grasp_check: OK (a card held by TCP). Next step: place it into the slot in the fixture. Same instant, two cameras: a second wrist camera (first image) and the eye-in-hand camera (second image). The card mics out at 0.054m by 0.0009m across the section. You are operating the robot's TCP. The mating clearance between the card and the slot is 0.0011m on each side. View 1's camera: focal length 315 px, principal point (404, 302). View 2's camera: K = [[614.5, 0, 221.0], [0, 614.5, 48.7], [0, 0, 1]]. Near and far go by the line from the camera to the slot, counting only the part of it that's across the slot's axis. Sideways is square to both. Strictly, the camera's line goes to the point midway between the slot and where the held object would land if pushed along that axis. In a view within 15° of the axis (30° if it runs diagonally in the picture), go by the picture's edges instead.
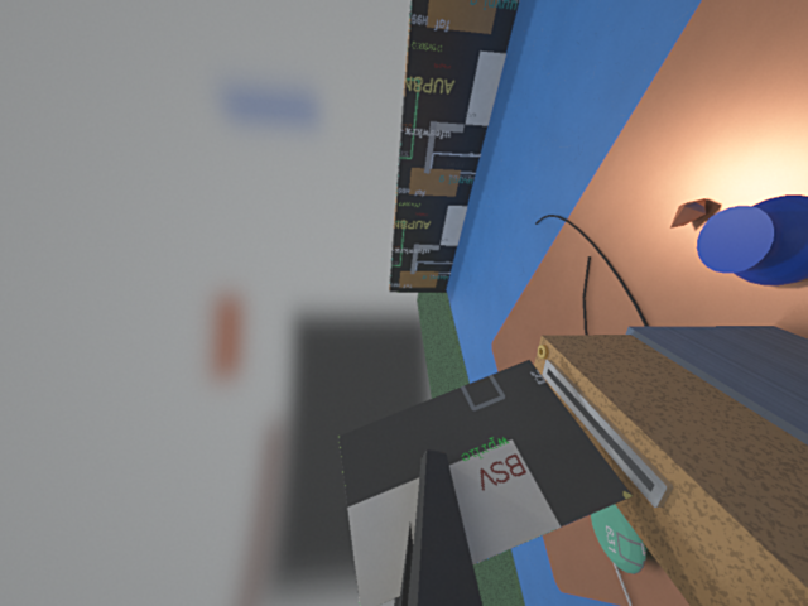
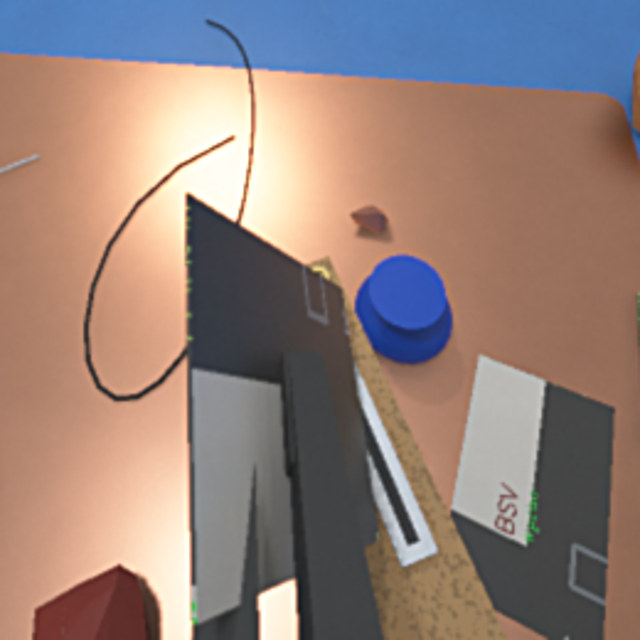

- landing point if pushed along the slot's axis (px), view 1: (587, 415)
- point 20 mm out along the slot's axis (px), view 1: (535, 418)
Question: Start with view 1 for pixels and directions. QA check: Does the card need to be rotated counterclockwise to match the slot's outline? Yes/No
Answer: Yes
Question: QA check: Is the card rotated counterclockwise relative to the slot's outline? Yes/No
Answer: No
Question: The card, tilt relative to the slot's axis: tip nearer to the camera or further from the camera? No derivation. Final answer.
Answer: nearer
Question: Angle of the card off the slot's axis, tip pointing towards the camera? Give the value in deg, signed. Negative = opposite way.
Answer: 12
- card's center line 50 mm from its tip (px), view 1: (443, 469)
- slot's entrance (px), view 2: (357, 410)
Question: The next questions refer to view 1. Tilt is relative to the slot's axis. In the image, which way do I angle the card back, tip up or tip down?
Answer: Tip down
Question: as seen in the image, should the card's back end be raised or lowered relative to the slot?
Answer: it should be raised.
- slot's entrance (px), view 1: (588, 416)
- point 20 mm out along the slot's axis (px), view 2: (359, 386)
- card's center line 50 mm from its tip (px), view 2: (282, 388)
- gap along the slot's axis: 6.0 mm
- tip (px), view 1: (572, 416)
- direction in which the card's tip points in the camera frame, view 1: [0.93, -0.36, 0.04]
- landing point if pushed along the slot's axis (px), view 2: (357, 408)
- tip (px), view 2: (358, 401)
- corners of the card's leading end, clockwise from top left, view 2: (340, 294), (343, 293), (379, 532), (375, 532)
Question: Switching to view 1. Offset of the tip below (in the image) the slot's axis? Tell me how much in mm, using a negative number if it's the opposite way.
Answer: -0.4
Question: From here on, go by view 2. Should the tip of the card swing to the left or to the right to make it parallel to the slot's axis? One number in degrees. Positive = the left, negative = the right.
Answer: 19
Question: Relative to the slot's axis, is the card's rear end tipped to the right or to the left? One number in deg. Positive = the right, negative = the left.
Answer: -19
